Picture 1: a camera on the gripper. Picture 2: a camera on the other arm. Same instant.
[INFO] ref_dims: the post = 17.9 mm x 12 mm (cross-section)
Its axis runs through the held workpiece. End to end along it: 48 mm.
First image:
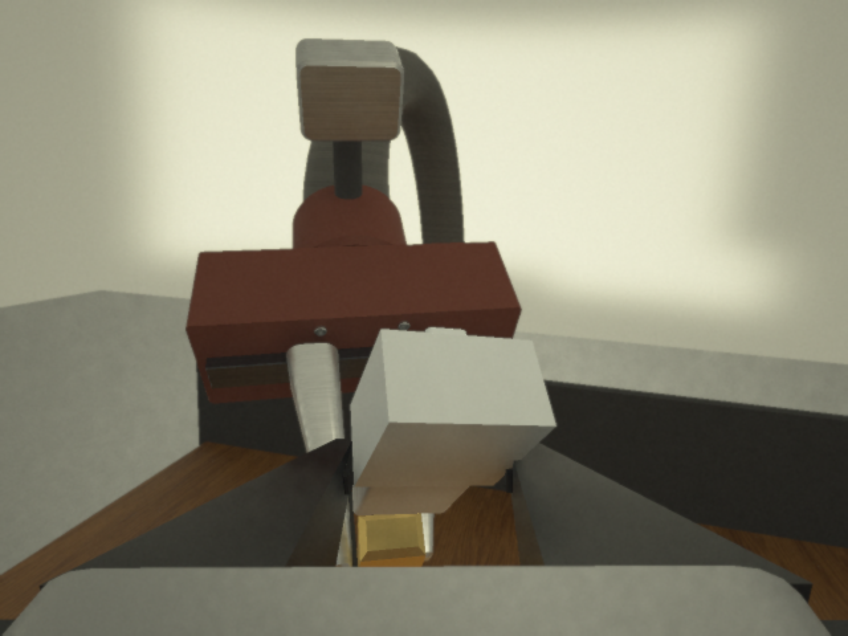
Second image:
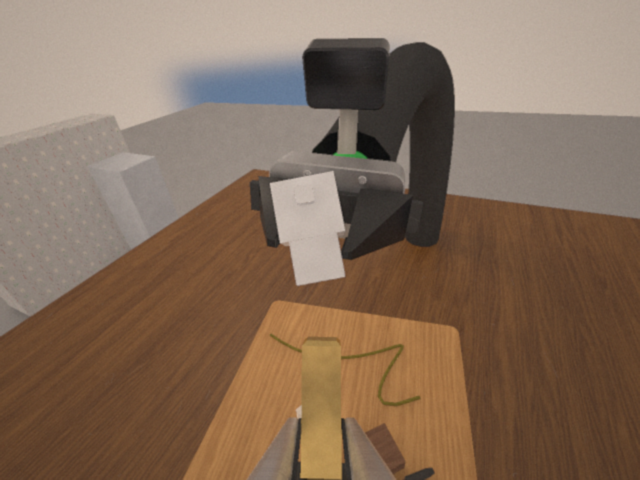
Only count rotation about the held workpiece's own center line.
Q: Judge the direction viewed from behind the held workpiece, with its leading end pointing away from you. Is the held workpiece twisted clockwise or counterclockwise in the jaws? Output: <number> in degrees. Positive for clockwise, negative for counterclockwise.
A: -8
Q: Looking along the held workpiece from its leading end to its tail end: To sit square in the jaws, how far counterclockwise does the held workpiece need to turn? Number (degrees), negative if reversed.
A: 8
